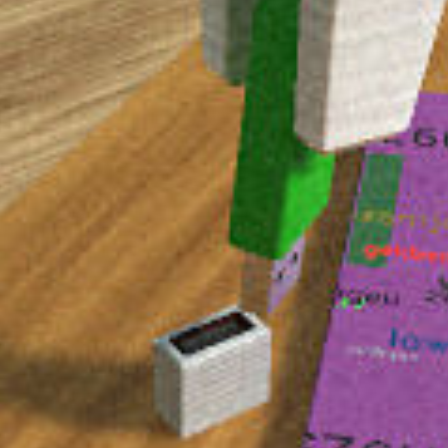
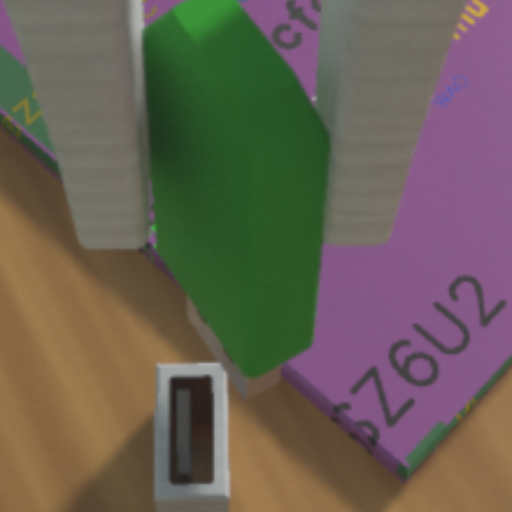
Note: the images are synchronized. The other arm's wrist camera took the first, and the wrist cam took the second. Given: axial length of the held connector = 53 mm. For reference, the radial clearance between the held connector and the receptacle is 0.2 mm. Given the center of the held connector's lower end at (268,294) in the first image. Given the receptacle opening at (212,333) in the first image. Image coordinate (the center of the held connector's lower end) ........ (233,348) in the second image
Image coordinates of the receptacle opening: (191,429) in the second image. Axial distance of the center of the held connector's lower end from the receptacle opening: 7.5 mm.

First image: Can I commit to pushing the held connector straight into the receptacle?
Not yet. Tilt the held connector's upper end 5° left and 3° to the near side, pivoting on its tip. Twist it 31° clockwise, as seen from its upper end. Shift the held connector 8.0 mm left. Then guide it straight in.
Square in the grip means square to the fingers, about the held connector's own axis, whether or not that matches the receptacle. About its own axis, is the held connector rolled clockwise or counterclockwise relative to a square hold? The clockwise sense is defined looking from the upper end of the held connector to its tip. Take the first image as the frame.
Counterclockwise
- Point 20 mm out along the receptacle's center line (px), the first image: (212,222)
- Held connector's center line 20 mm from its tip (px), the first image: (285,175)
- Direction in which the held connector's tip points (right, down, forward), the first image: [-0.07, 0.83, 0.56]
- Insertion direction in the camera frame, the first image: [0.02, 0.80, 0.60]
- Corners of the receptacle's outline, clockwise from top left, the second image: (169,375), (213,375), (214,484), (168,485)
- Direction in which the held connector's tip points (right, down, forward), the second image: [0.00, 0.53, 0.85]
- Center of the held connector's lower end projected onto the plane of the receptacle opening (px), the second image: (233,372)
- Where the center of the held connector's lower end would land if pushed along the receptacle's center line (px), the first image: (267,334)
